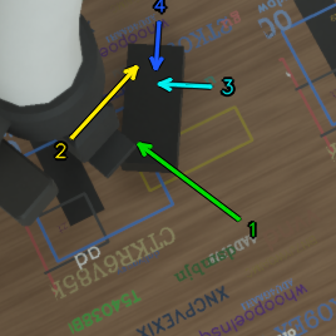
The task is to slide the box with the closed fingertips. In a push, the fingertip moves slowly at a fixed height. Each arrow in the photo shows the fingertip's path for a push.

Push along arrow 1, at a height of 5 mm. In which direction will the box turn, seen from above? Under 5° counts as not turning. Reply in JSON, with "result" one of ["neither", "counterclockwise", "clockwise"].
{"result": "clockwise"}

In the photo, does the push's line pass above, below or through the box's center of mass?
Below it

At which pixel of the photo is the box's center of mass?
(153, 108)

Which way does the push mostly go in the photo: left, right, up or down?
left

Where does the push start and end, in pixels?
From (238, 219) to (139, 144)
